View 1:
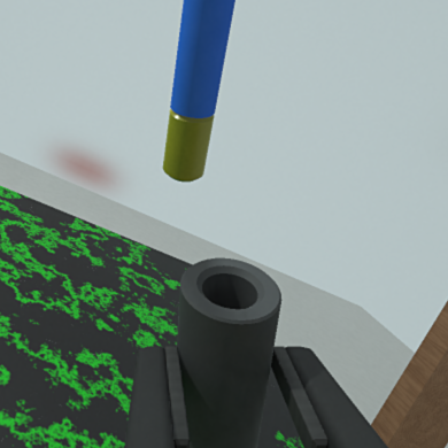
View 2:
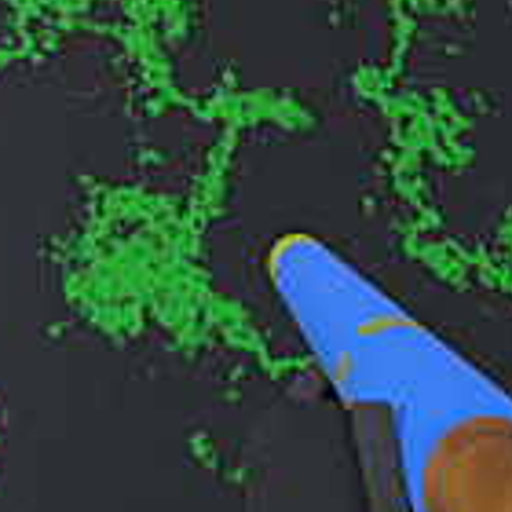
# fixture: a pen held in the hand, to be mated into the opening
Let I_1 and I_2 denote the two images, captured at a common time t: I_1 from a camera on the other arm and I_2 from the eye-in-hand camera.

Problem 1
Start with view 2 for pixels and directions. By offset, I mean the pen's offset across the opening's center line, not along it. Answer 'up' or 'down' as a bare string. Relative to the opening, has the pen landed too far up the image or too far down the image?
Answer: up
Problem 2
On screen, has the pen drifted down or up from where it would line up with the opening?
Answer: Up
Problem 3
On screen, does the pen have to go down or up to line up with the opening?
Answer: Down
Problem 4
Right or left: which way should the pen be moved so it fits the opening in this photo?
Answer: right
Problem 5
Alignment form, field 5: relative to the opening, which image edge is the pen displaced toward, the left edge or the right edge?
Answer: Left edge
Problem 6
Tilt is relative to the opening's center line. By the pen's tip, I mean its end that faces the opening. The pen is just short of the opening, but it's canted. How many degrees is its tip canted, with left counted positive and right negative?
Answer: +4°
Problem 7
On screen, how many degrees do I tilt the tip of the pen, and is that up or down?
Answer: 9°, down
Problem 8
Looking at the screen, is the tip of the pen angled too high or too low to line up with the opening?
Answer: Too high
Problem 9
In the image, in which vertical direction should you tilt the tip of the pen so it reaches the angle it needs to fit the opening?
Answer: Down
